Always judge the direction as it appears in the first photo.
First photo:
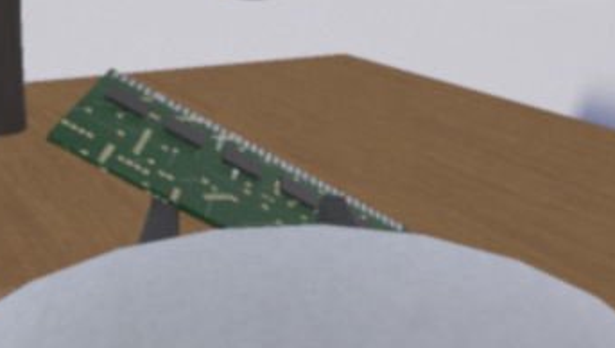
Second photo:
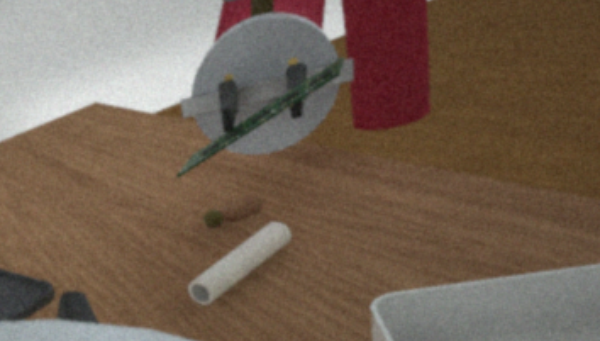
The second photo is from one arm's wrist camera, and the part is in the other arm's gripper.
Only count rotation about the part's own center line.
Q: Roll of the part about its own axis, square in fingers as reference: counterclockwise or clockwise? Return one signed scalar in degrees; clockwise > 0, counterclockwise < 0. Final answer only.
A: 26.0
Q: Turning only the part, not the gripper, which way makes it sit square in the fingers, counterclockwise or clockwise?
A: Counterclockwise
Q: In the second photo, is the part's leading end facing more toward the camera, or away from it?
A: Toward
